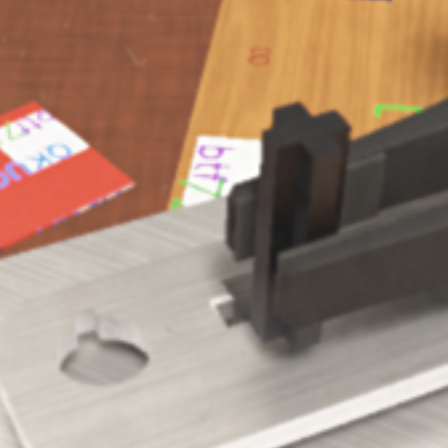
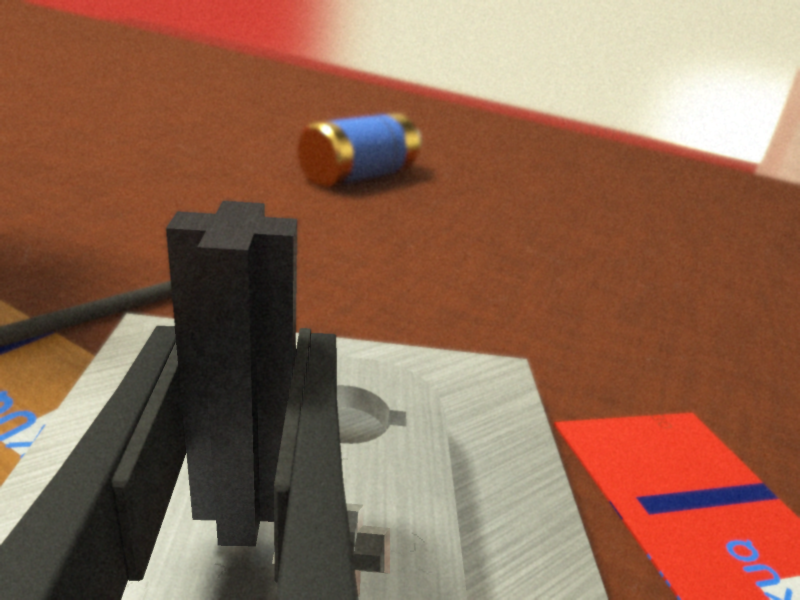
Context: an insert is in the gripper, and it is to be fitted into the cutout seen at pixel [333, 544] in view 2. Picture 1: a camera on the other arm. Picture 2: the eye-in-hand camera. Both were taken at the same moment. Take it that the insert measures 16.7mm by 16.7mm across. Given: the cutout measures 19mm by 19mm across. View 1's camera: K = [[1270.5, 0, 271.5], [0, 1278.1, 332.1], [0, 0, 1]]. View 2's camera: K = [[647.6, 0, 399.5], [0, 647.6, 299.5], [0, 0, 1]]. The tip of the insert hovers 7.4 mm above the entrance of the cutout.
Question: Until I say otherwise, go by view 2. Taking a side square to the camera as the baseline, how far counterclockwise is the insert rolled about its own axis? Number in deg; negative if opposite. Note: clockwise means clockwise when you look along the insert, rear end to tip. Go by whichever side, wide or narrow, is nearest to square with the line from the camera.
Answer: -10
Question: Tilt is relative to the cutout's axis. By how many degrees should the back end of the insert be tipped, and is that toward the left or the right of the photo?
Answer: 3°, toward the right.
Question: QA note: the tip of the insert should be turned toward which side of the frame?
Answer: Left
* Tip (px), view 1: (289, 322)
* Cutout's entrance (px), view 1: (257, 301)
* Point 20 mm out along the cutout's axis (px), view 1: (258, 235)
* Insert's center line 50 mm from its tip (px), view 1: (305, 144)
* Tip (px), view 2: (244, 507)
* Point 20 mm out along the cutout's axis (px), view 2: (344, 462)
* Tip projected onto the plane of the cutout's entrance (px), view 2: (243, 536)
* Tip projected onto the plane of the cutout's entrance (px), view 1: (288, 346)
